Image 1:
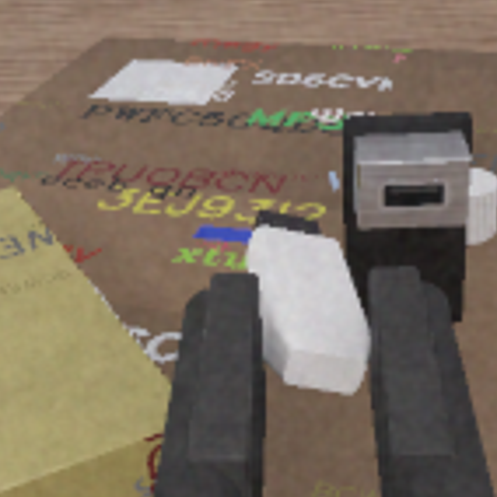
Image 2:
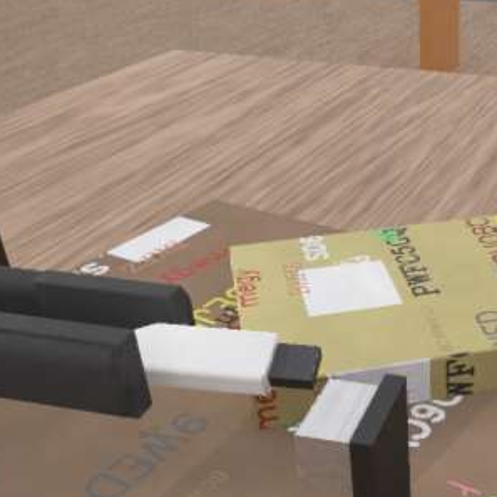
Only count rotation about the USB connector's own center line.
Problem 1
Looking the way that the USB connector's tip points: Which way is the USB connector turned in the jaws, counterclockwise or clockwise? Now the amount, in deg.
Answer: 17.8 degrees clockwise
